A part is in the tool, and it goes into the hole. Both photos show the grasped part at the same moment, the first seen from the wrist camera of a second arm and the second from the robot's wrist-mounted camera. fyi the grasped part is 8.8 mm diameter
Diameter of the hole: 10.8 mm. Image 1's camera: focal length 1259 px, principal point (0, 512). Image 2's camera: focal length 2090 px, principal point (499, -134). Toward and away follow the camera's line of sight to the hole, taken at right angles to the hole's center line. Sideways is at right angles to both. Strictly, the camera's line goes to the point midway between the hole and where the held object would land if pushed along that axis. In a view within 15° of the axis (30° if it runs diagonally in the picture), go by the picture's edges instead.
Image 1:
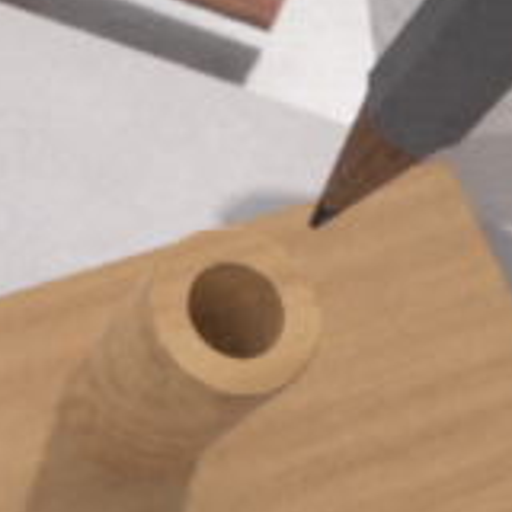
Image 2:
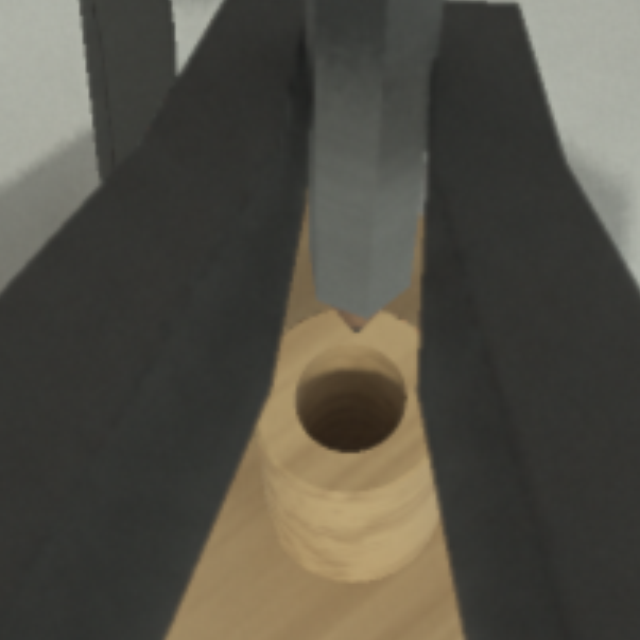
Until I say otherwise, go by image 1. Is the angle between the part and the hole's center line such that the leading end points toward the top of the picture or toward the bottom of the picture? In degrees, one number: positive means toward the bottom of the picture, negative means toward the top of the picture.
+3
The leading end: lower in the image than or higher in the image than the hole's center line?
higher
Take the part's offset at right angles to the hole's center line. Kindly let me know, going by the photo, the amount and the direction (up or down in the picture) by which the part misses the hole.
Up, 1 mm
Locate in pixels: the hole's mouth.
(236, 310)
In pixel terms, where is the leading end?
(312, 225)
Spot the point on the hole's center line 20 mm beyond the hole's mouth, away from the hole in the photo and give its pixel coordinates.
(327, 221)
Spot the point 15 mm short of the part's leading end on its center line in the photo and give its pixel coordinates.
(398, 124)
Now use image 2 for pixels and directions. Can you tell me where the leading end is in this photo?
(356, 328)
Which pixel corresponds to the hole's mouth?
(350, 397)
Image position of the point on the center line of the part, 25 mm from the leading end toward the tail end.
(361, 234)
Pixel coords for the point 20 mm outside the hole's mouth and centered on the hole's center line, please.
(347, 322)
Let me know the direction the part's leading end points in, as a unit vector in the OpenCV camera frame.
[-0.07, 0.49, 0.87]
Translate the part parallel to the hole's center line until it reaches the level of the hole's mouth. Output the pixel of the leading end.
(358, 397)
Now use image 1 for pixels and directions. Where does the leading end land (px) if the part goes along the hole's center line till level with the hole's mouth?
(229, 307)
